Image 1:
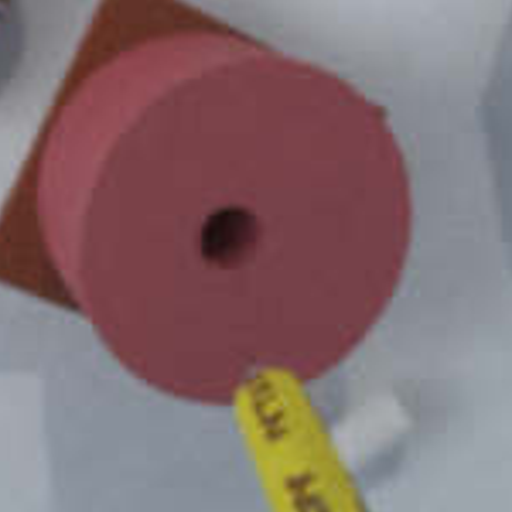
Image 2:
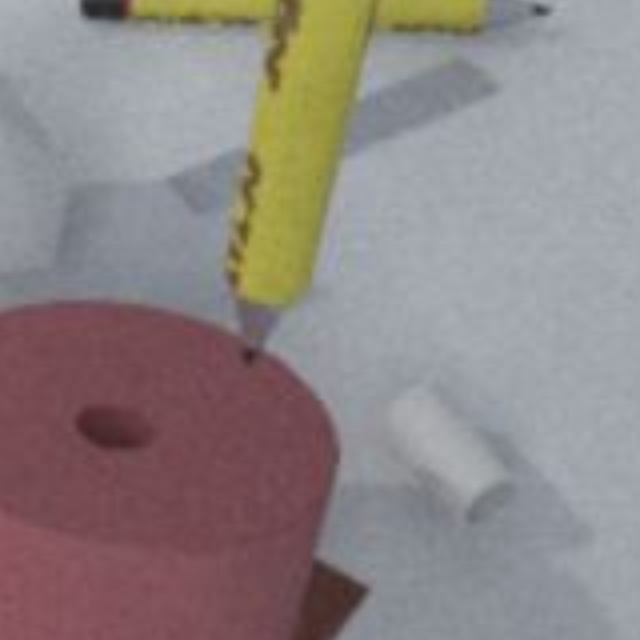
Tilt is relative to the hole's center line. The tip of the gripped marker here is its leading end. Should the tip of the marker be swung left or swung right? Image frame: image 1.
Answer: It should be swung left.

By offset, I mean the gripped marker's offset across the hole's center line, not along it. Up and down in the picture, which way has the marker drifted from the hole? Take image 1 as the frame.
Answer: Down
